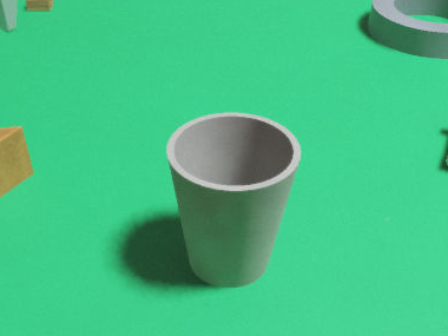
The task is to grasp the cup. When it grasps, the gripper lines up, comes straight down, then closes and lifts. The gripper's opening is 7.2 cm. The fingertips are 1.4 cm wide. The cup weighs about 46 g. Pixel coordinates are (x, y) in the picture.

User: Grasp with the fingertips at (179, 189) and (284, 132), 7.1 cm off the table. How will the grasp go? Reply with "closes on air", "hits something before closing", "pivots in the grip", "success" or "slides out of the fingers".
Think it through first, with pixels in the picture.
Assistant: Way in: clear.
The fingers overlap it by 0.6 cm from their tips.
Width at the pads: 6.4 cm
Once gripped, the pads press on it head-on.
Weight: about 46 g
Center of mass: (230, 210), 0.2 cm horizontally from the middle of where it's gripped
The pads can hold that.
Answer: success
